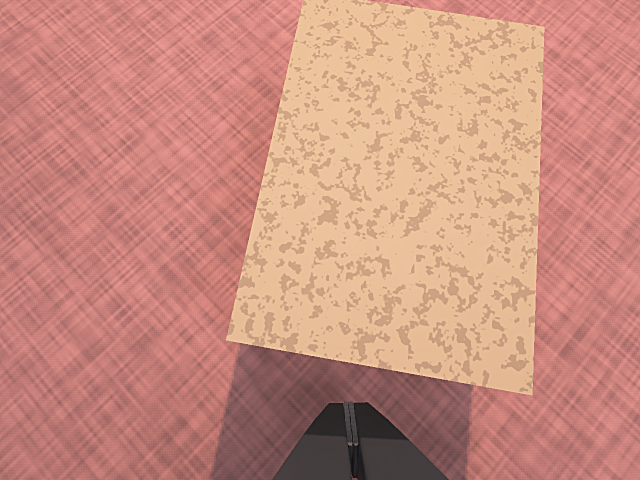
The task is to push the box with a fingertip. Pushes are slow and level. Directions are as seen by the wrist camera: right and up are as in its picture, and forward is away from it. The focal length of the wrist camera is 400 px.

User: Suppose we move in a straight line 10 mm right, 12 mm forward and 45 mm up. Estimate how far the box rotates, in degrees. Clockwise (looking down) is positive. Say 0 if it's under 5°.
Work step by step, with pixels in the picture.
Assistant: The push goes from [347, 417] to [373, 270].
In the picture, it goes mostly up.
The center of mass is at [389, 193]. Projected to the push's height, it's at [384, 204].
The push's line passes through the center of mass.
Pushing up, through the center of mass, slides it with almost no turn.
Answer: 0

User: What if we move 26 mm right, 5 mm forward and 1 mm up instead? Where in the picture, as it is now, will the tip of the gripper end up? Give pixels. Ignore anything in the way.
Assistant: [425, 406]
